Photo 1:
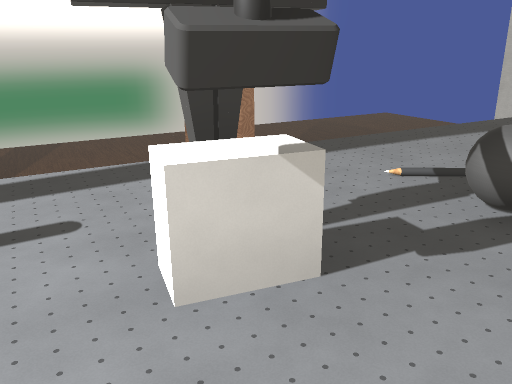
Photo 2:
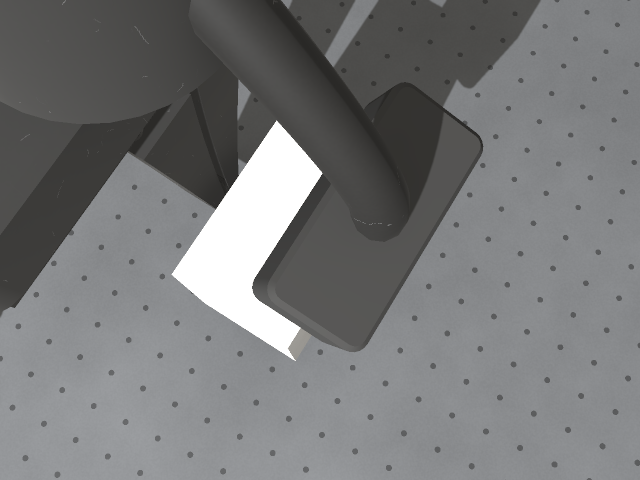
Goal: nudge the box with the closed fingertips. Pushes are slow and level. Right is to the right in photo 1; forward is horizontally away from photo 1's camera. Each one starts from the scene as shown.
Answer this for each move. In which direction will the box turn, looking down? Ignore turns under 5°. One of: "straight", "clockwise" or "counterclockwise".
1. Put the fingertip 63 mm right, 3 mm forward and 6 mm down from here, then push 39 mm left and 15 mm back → counterclockwise
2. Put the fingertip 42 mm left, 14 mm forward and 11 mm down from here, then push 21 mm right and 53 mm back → counterclockwise
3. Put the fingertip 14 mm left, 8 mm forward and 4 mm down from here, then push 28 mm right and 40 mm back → straight
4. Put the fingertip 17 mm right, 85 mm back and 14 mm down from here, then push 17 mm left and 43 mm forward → clockwise
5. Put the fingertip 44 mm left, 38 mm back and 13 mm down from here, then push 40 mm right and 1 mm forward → straight
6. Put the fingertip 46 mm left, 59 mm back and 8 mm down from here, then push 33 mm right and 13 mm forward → straight
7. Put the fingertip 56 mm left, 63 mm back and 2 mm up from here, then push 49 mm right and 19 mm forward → straight
